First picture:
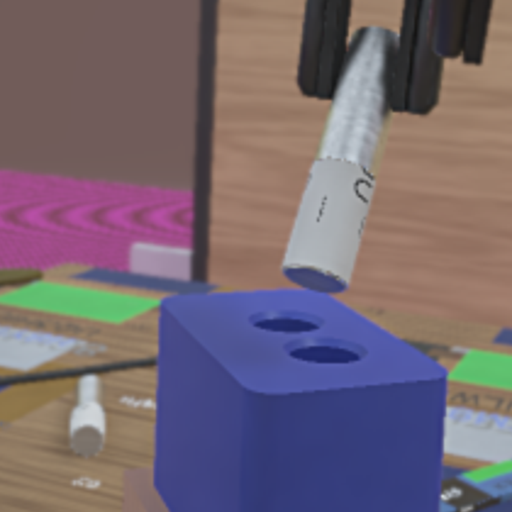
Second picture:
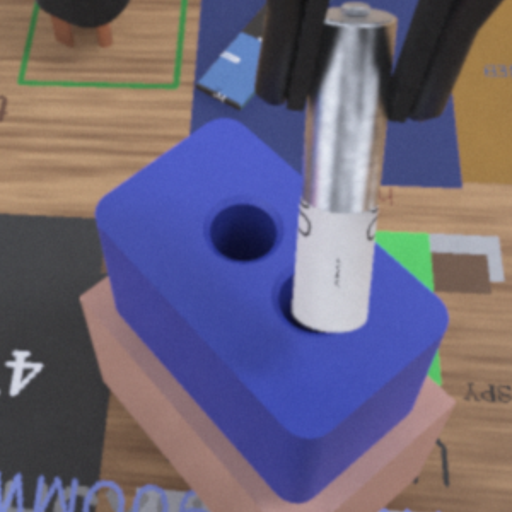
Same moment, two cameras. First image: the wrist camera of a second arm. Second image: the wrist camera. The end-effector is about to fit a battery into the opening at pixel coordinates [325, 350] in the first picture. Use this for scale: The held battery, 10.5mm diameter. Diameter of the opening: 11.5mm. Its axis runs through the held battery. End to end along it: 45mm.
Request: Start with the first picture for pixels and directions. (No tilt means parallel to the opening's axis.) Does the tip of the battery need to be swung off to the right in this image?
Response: Yes.
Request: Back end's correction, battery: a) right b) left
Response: b
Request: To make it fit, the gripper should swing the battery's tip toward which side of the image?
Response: Right
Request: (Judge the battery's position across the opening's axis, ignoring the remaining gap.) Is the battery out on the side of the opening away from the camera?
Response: No
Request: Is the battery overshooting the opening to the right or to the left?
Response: left
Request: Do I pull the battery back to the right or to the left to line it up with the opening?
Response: right
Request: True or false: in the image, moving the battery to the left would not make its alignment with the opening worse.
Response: False
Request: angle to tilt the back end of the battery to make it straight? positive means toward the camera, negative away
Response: +33°
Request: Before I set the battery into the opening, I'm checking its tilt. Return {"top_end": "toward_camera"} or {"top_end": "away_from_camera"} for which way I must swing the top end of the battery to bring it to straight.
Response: {"top_end": "toward_camera"}
